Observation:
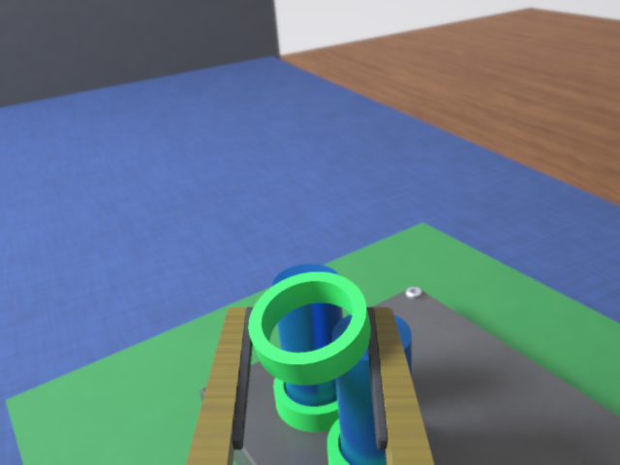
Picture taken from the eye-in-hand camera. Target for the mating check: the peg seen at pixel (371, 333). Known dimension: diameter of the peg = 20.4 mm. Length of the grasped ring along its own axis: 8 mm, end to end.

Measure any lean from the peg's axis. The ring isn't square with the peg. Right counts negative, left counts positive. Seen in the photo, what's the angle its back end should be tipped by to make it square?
-7°
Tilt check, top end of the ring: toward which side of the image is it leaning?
Left
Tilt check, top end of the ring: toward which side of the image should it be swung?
Right
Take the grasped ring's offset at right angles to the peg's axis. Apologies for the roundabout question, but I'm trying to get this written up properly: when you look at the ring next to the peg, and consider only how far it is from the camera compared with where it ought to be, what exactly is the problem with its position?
It's too close to the camera
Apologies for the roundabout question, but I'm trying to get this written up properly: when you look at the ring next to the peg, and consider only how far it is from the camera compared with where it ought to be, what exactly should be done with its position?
Move it farther from the camera
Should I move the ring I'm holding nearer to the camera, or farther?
I should move it farther.
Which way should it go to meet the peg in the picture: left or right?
Right
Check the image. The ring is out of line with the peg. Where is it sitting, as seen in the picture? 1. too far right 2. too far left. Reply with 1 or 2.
2
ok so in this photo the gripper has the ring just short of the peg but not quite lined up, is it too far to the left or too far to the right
too far to the left
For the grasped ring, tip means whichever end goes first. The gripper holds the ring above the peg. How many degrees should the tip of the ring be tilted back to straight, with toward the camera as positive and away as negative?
+11°
